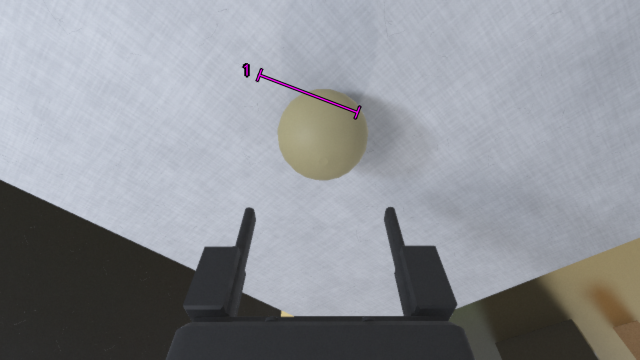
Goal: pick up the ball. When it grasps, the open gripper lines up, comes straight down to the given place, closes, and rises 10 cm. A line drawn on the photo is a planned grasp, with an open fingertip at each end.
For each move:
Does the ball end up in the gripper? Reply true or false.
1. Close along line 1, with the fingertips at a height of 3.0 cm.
false
